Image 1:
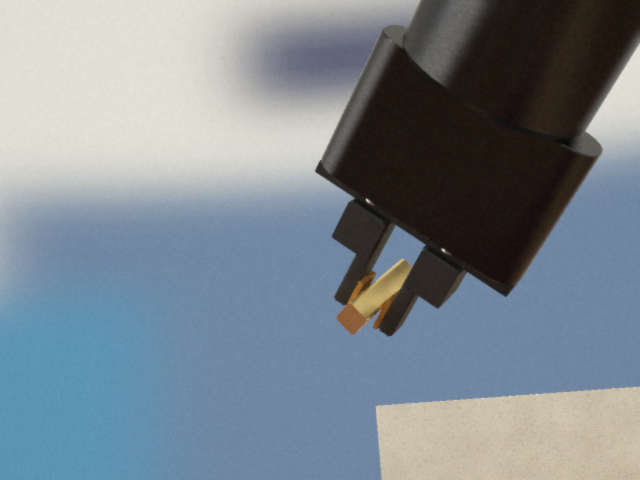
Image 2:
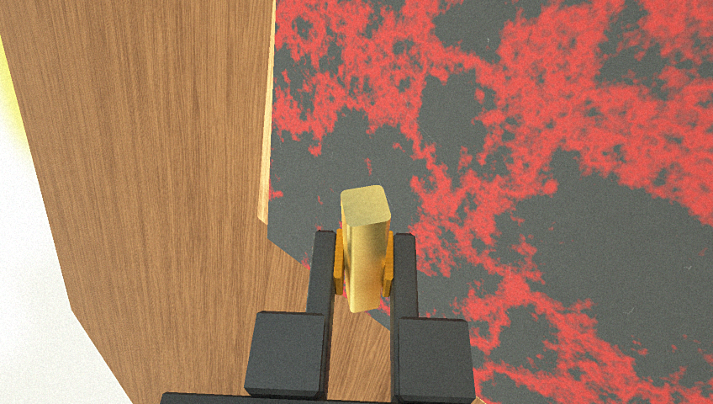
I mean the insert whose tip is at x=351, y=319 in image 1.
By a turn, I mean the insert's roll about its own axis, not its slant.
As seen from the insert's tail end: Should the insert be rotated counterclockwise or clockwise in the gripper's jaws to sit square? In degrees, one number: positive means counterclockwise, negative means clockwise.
-13.7
